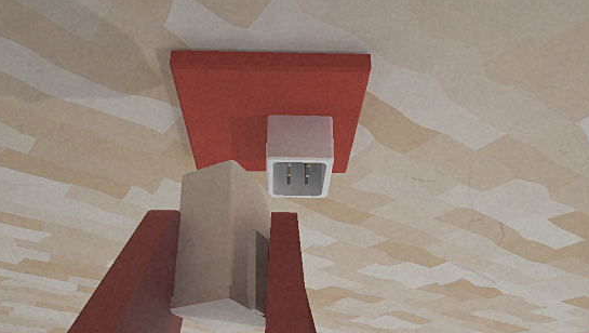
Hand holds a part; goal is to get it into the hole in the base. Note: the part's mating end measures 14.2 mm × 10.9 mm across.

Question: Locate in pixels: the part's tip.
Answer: (228, 185)
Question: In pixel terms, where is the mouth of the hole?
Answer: (298, 180)
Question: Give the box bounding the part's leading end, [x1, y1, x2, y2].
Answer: [179, 157, 273, 209]
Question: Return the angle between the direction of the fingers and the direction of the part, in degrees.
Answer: 34°
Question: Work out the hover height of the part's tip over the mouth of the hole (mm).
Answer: 12 mm
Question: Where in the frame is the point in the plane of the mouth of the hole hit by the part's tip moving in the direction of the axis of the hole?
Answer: (231, 129)
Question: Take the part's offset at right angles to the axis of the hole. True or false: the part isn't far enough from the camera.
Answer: True
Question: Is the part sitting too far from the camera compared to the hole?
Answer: No
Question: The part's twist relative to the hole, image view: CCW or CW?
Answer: CCW
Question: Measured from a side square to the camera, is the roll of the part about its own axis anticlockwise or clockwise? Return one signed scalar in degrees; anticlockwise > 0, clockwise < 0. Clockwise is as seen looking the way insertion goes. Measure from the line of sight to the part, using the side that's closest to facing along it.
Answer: +33
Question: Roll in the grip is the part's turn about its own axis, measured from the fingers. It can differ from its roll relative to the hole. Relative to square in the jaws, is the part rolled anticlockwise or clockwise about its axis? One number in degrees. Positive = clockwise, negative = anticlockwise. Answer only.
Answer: -27
